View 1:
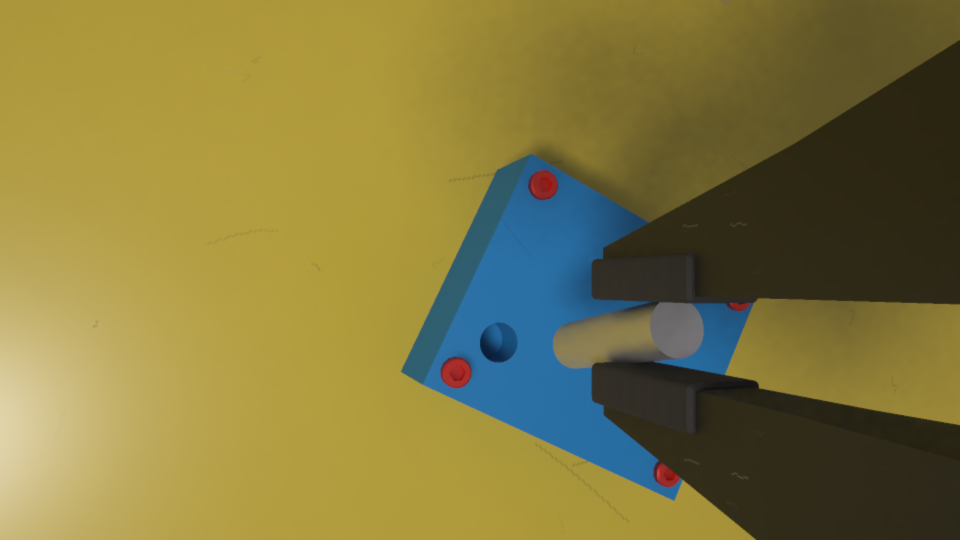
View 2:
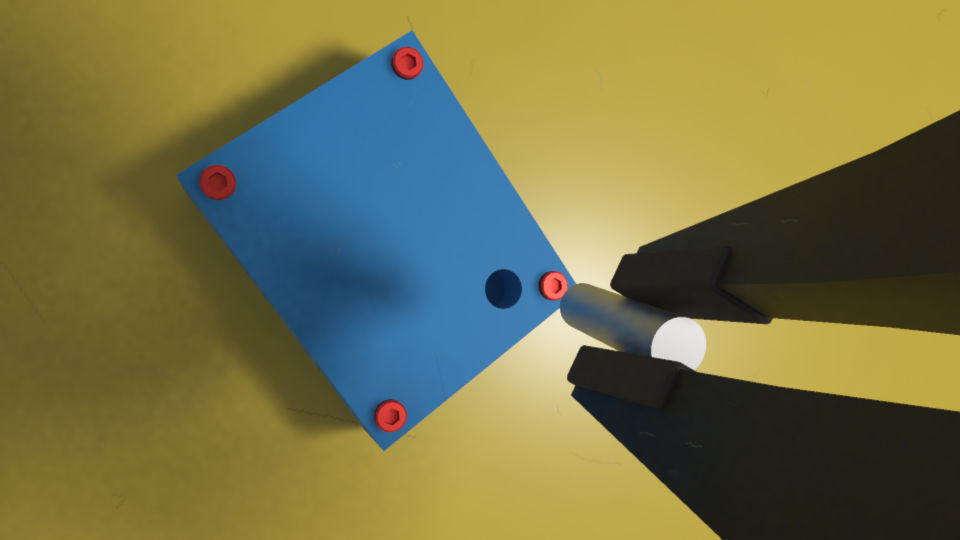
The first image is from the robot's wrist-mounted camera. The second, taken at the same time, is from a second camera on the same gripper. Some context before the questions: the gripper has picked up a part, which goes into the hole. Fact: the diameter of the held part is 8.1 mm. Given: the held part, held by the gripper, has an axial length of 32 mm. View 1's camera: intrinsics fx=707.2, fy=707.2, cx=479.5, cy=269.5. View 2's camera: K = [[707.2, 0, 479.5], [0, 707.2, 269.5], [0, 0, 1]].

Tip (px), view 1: (574, 345)
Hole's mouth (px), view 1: (498, 342)
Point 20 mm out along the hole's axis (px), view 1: (532, 350)
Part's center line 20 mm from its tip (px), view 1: (632, 335)
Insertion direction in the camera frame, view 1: [-0.31, 0.02, 0.95]
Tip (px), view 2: (581, 305)
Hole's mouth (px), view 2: (503, 288)
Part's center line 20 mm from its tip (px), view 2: (636, 329)
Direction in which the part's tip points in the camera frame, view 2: [-0.27, -0.12, 0.96]
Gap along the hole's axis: 39.6 mm
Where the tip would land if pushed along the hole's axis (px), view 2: (498, 299)
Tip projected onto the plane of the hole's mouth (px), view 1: (498, 330)

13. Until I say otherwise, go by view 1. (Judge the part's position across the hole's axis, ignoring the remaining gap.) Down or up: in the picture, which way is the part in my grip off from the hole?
up

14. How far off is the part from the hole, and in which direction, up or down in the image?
2.6 mm up

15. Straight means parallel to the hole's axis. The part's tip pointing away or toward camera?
away

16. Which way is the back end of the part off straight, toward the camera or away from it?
Toward the camera, by 2°.

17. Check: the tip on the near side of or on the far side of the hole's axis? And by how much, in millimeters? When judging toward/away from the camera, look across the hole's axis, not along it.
0.6 mm to the near side

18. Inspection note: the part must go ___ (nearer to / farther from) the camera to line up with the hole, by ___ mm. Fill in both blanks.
Farther from, 0.6 mm

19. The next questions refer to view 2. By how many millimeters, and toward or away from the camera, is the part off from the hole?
1.0 mm toward the camera.

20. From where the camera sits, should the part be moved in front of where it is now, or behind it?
behind

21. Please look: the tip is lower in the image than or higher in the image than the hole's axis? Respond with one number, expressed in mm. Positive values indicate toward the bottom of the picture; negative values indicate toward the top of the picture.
2.4

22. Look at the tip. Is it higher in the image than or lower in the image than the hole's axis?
Lower

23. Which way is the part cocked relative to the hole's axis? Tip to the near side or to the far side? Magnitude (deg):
4° to the far side

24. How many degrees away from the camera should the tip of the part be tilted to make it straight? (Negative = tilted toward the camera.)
-4°
